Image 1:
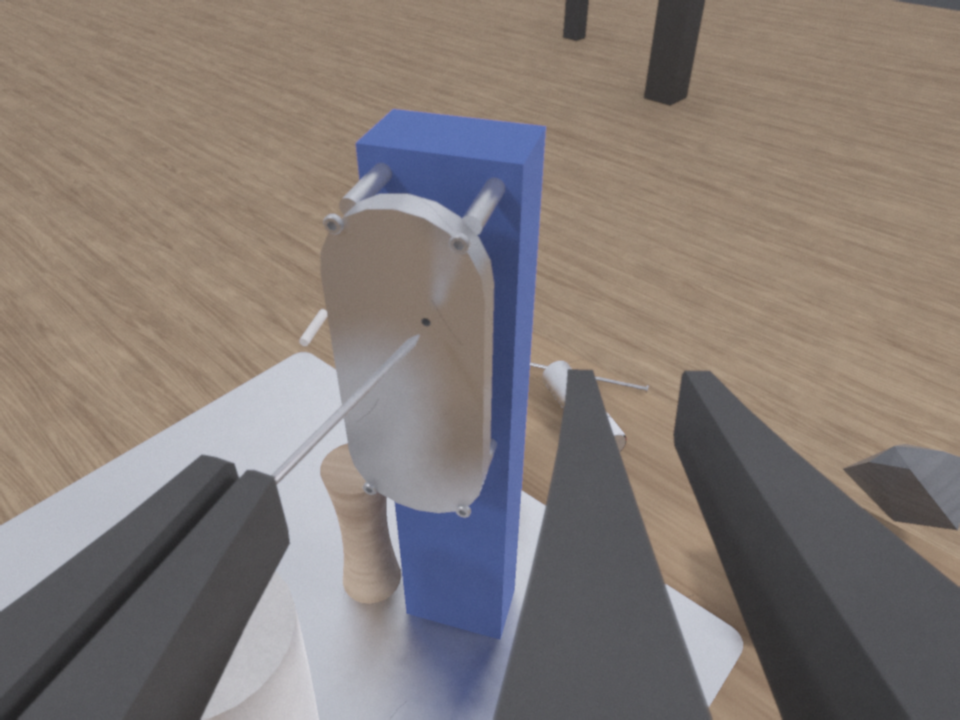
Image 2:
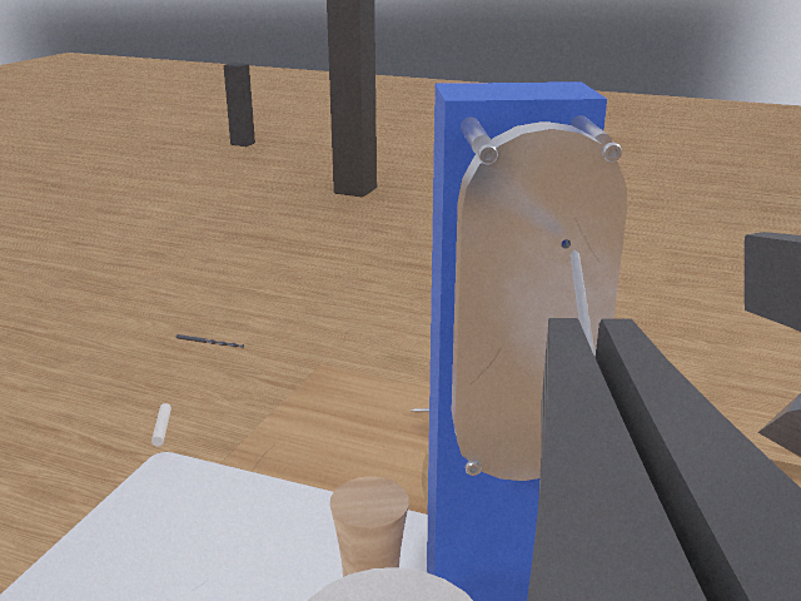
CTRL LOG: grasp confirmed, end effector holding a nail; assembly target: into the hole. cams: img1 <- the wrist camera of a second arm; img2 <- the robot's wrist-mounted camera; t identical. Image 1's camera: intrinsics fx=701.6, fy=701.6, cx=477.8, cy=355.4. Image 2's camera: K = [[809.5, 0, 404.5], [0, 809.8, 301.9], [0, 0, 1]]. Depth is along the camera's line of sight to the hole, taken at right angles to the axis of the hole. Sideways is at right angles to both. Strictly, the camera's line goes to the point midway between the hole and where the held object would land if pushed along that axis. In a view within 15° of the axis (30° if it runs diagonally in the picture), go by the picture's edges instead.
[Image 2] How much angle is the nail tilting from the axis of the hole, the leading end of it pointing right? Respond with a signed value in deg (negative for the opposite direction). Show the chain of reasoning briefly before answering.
Leading end at [574, 250]
30 mm back along its center line: [582, 304]
If it were straight, that would be at [612, 304]
The difference has a component of 29.6 px left
At about 4.81 px/mm, that's 29.6 / 4.81 = 6.2 mm
Its rear end leans asin(6.2 / 30) = 12° that way, so its leading end points right
Answer: 12
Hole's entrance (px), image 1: [425, 322]
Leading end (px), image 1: [419, 334]
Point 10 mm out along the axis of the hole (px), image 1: [410, 347]
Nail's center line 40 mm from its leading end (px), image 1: [306, 447]
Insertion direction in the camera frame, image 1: [0.28, -0.60, 0.75]
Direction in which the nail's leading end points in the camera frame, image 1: [0.47, -0.55, 0.68]
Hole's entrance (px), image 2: [565, 244]
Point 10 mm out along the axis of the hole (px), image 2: [576, 259]
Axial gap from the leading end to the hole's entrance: 5.8 mm
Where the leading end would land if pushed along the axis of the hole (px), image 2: [567, 241]
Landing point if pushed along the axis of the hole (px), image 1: [427, 320]

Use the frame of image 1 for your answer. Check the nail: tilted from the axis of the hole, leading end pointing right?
Yes
